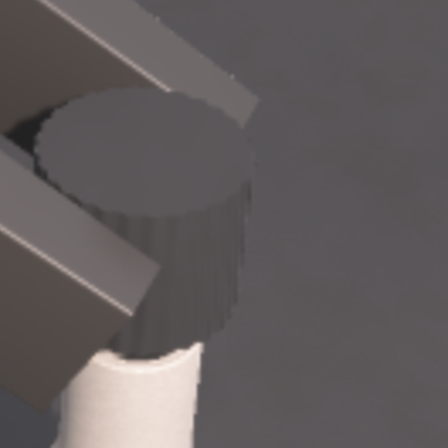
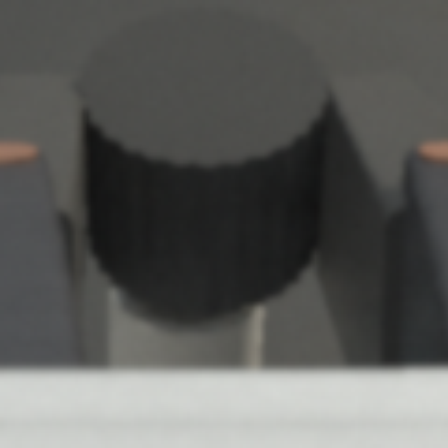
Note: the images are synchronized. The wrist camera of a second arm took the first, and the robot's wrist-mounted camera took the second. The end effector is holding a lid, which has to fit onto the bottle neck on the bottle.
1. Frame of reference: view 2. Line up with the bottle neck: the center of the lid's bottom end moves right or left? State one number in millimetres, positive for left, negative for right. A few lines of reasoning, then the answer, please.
Leading end at (202, 232), bottle neck at (187, 279)
Gap along the axis ≈ 6.5 mm
Pushed straight on, it lands at (200, 279)
Its miss has a component of 13.6 px right
Scale that way ≈ 9.98 px/mm
Offset = 13.6 / 9.98 = 1.4 mm
=> 1.4
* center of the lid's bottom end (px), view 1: (132, 286)
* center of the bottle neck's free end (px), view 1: (134, 322)
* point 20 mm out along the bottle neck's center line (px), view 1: (144, 184)
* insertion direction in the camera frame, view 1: [0.04, 0.76, 0.65]
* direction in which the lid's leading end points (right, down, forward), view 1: [0.03, 0.78, 0.63]
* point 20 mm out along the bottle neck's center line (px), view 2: (192, 127)
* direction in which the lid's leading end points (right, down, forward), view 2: [0.02, 0.73, 0.69]
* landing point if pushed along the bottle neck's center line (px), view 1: (129, 329)
